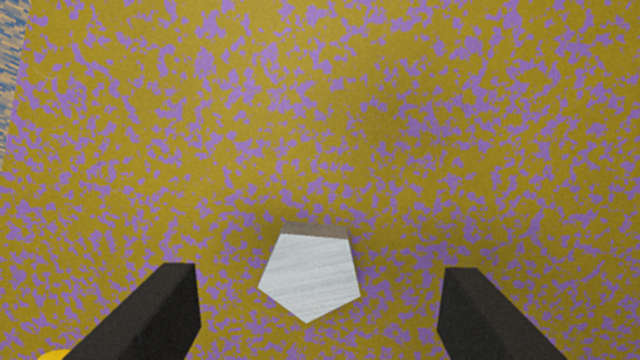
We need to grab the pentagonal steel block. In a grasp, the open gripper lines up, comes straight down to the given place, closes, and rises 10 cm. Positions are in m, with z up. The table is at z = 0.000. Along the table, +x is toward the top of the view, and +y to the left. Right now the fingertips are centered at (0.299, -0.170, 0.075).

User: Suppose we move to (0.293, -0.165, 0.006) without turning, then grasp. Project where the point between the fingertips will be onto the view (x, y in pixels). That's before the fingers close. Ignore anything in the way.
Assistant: (310, 226)

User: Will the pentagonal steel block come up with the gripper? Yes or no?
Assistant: Yes
